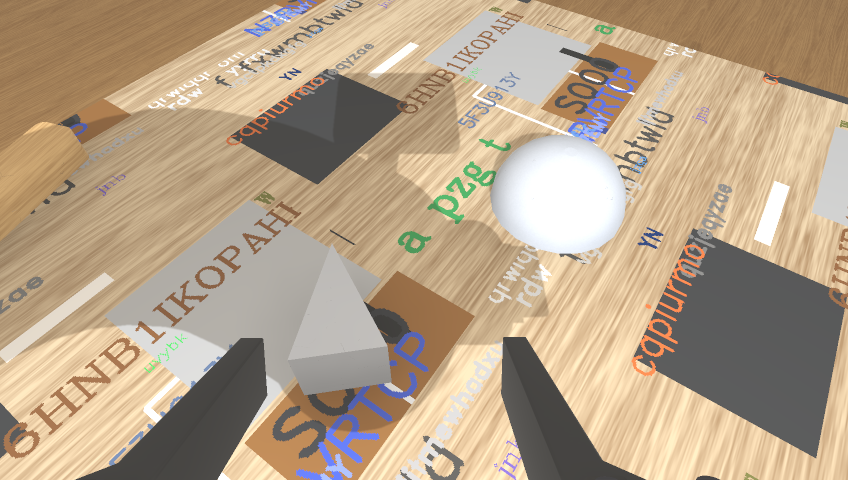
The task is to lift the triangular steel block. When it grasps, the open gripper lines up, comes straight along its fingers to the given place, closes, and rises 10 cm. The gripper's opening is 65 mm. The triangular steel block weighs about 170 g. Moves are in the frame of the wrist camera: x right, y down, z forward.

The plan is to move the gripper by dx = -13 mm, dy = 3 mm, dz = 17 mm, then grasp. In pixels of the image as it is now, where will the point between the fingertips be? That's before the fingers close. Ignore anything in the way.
(347, 361)

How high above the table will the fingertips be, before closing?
35 mm

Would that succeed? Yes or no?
No
